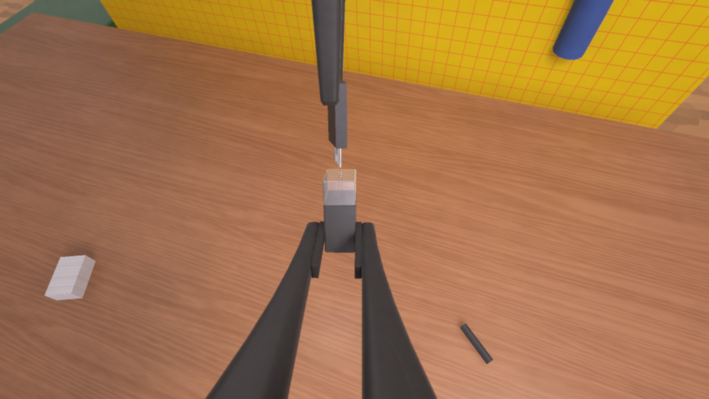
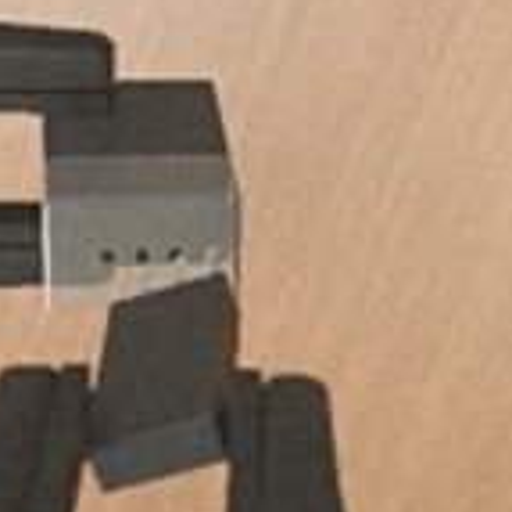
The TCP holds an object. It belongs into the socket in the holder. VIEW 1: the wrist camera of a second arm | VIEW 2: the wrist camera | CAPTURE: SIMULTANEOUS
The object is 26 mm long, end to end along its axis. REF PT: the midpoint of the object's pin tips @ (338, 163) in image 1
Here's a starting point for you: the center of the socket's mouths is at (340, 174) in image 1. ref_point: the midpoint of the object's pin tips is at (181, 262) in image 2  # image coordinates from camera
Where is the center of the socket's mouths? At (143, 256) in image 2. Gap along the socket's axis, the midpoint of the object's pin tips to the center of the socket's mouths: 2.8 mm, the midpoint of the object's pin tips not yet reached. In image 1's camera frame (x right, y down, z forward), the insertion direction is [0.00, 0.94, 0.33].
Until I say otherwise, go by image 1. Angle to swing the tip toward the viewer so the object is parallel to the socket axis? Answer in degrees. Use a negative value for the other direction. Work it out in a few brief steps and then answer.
If it were straight, the object would be seen about 76° from end-on
It's seen about 69° from end-on
Its back end leans 76 - 69 = 7° toward the viewer, so its tip points away from the viewer
Answer: 7
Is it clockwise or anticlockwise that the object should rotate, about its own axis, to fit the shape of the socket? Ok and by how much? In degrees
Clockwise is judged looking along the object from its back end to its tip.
Clockwise, 20°
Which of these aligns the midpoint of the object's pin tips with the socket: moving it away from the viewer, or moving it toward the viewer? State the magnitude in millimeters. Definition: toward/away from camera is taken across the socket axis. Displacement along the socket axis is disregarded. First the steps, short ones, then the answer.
Image 1: tip at (338, 163), socket at (340, 174)
Image 2: tip at (181, 262), socket at (143, 256)
Let g be the gap along the axis, d the offset away from image 1's camera, and s the offset to the right in image 1
s ≈ -0.7 mm
In image 1 it looks 3.4 mm out along the axis: 0.96 g + 0.27 d = 3.4
In image 2 it looks 2.8 mm across the axis (right is positive): 1.0 d - 0.04 s = 2.8
Solving: g = 2.8 mm, d = 2.8 mm
Answer: Toward, 2.8 mm
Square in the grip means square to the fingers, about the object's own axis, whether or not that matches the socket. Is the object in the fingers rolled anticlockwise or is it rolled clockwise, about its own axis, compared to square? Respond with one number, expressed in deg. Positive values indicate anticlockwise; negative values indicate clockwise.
20
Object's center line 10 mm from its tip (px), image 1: (337, 133)
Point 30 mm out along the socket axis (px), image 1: (339, 73)
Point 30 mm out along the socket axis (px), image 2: (169, 483)
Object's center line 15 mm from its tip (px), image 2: (168, 367)
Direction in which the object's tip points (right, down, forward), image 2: [0.03, -0.46, 0.89]
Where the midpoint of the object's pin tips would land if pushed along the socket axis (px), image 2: (178, 245)
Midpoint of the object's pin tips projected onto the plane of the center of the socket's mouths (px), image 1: (338, 172)
